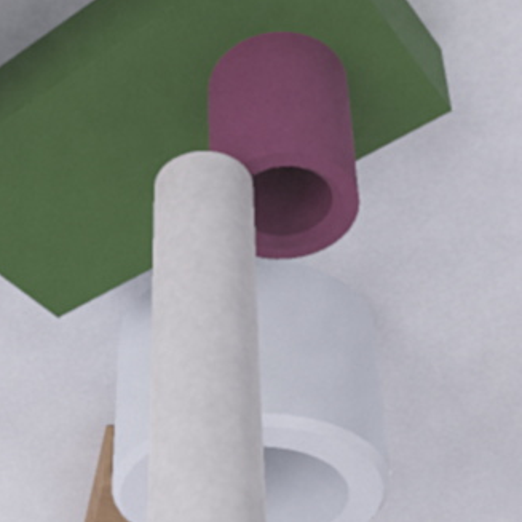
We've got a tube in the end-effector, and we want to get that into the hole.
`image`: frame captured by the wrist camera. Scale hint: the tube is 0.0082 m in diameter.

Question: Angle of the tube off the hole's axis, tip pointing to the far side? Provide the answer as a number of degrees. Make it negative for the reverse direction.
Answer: 0
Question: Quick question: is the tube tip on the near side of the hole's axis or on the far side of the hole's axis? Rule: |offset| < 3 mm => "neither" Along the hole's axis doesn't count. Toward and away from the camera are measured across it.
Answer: near side
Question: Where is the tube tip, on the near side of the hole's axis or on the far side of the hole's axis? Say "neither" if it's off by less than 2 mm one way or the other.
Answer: near side
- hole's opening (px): (284, 209)
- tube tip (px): (203, 188)
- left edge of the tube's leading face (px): (155, 190)
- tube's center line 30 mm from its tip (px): (206, 499)
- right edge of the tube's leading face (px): (252, 185)
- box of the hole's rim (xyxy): [235, 173, 333, 242]
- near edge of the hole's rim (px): (284, 173)
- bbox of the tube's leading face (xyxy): [154, 151, 252, 222]
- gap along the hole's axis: 1 mm
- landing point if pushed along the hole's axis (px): (203, 178)
